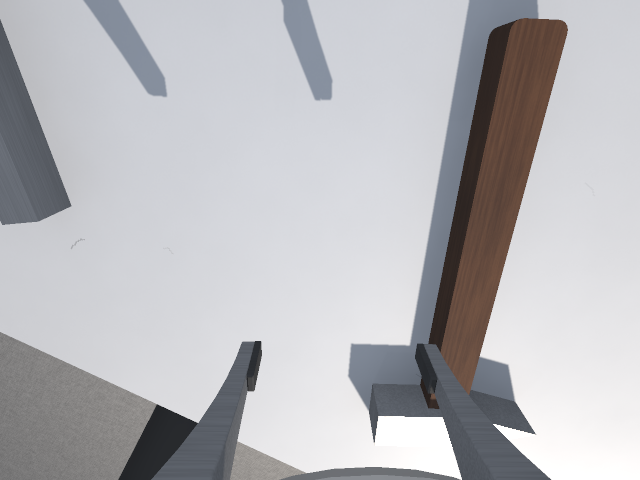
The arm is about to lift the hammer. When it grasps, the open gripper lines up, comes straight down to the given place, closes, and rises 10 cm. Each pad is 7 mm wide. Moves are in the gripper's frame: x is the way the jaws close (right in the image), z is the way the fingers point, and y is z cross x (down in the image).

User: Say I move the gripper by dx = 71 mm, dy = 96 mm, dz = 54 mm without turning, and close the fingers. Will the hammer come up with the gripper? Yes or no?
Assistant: No

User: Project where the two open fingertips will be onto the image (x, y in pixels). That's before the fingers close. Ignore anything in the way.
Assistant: [392, 413] and [485, 414]
